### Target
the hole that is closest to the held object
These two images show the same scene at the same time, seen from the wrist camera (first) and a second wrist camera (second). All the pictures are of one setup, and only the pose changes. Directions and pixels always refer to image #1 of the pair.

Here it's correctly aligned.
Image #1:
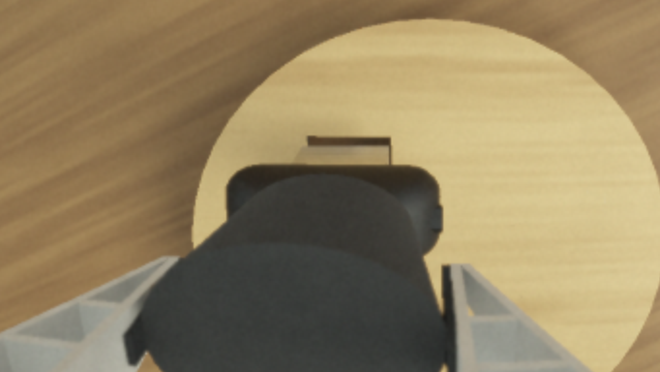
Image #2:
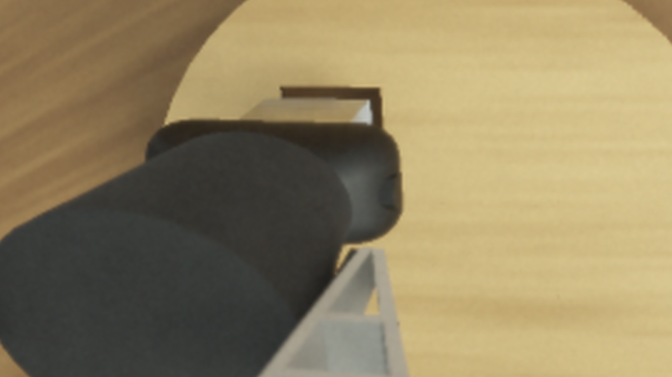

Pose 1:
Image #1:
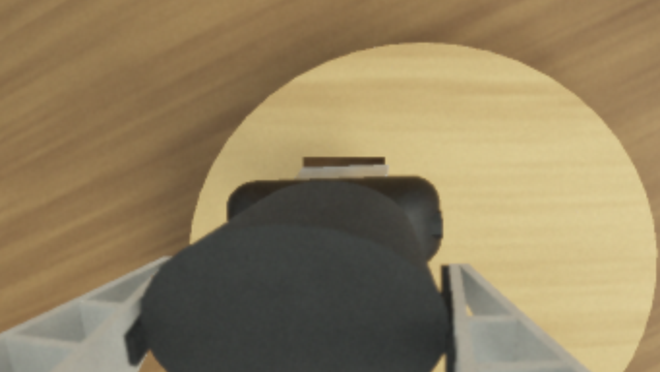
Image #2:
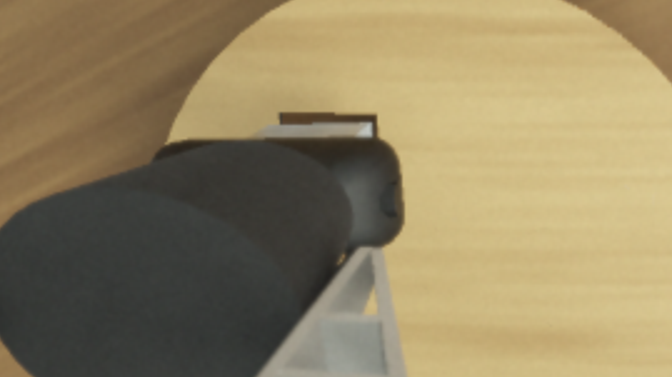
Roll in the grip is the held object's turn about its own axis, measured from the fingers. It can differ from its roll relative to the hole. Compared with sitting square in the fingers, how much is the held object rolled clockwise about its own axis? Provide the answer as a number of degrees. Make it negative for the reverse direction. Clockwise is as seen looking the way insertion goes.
-2.6

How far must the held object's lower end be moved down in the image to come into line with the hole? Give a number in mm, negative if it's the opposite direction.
0.2

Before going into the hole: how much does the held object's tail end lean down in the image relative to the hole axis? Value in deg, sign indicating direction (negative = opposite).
0.0

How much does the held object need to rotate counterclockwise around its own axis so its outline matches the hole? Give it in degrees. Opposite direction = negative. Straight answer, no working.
-2.6

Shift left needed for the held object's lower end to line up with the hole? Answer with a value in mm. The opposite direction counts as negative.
1.8

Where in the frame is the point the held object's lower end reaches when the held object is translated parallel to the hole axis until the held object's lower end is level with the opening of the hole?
(351, 180)

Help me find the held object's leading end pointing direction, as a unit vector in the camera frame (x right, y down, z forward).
[0.01, -0.09, 1.00]

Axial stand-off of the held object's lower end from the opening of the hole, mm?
10.0 mm
